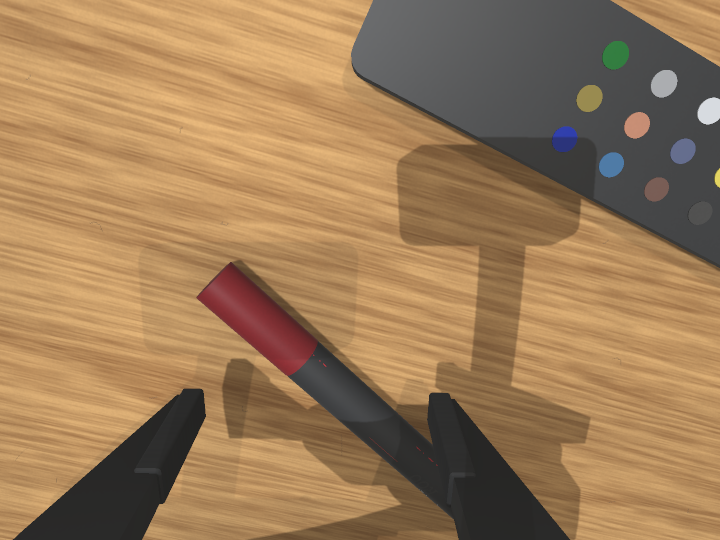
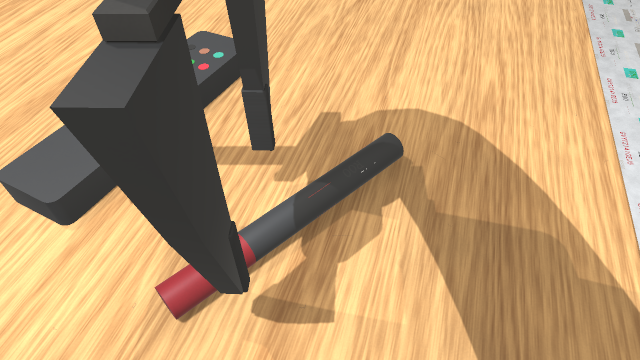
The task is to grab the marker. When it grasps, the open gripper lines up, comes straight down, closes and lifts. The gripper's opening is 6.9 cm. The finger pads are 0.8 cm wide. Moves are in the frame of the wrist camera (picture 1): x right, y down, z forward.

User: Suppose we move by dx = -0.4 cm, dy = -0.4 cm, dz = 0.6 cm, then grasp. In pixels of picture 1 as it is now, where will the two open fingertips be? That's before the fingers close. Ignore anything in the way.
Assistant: (197, 384) and (411, 388)

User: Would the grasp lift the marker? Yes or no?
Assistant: No

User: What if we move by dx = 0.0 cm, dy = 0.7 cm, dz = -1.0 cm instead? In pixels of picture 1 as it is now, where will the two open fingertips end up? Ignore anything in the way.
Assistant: (194, 435) and (432, 439)

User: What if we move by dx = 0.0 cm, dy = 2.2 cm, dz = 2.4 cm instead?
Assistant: (227, 445) and (418, 447)

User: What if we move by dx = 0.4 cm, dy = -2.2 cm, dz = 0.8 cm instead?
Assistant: (225, 328) and (437, 332)

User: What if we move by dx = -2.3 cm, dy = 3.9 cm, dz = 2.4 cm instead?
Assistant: (162, 492) and (353, 495)

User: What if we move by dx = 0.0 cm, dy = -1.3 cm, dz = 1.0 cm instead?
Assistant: (214, 355) and (423, 359)
